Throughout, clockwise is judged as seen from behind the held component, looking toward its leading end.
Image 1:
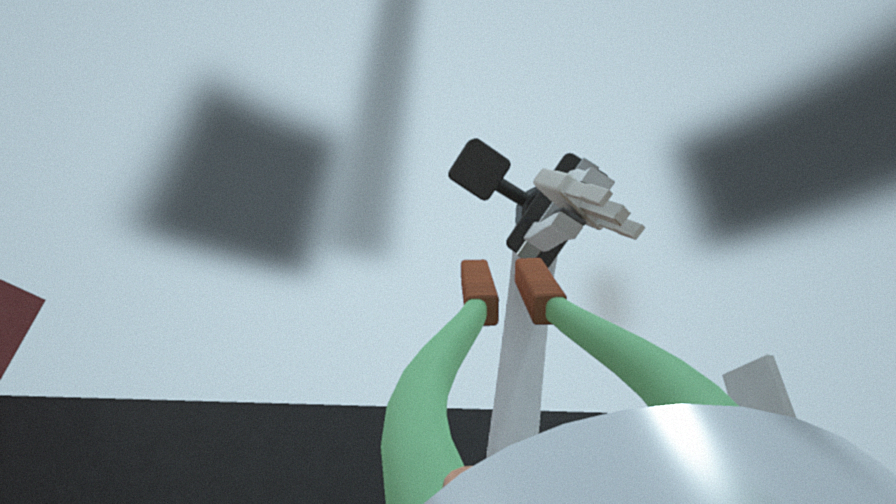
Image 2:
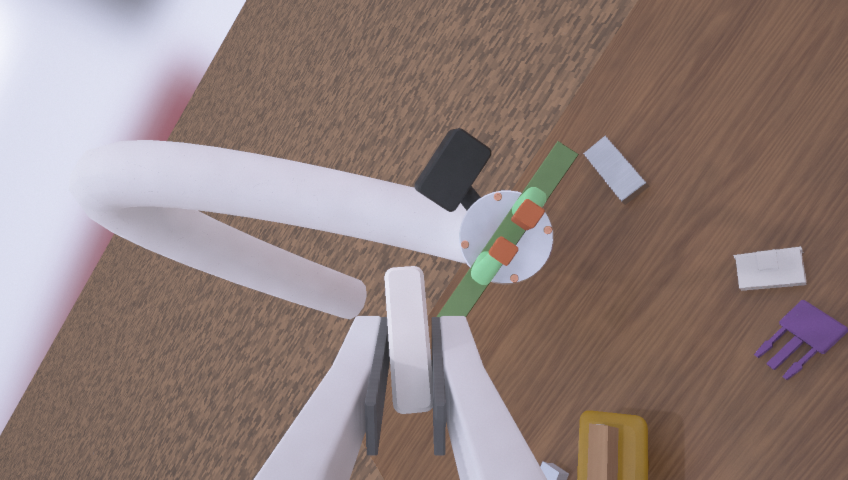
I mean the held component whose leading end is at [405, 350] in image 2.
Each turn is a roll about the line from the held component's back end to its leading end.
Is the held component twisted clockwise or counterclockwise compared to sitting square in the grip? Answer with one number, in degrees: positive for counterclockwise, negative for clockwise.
5
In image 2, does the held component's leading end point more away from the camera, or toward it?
away
